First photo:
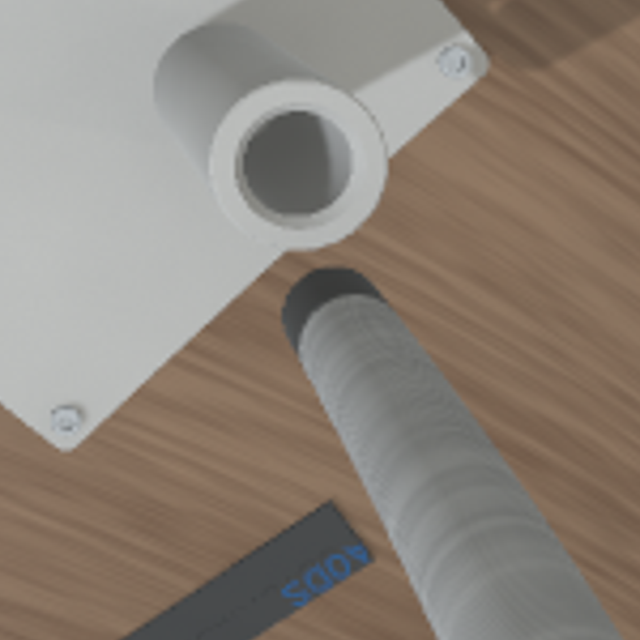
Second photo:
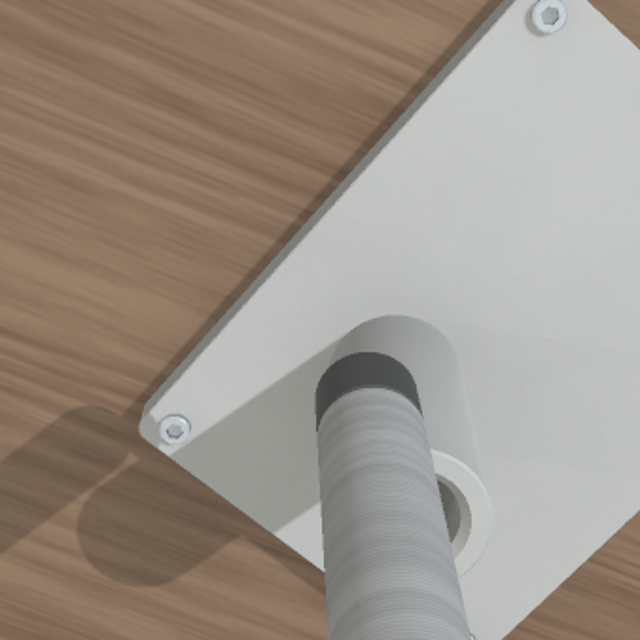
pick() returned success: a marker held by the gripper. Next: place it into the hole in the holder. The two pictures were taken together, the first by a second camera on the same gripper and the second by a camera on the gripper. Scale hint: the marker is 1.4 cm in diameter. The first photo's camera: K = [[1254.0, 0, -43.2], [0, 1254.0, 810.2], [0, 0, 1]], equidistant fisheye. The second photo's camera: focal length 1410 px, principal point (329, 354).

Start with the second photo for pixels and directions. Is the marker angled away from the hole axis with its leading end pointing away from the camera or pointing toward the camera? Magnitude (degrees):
1° toward

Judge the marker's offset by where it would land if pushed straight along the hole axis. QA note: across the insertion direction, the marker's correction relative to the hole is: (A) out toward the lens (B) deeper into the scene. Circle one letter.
B

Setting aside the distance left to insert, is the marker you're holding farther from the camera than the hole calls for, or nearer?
Nearer

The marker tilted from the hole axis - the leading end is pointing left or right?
Left

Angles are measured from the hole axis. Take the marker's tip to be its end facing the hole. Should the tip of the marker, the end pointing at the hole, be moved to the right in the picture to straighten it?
Yes
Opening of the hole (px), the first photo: (301, 166)
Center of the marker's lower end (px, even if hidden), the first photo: (331, 312)
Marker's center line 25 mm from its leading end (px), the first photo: (378, 385)
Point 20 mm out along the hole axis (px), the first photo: (342, 210)
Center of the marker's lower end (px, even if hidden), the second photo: (366, 396)
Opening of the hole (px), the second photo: (410, 523)
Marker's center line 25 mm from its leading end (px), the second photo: (377, 483)
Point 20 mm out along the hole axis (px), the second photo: (419, 599)
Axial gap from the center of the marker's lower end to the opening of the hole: 0.4 mm
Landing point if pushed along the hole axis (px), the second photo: (365, 395)
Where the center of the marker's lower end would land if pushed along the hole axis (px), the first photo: (330, 311)

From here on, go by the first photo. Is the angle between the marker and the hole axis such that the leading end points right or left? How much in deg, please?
2° right

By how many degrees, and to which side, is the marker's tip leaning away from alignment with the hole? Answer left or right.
2 degrees, right
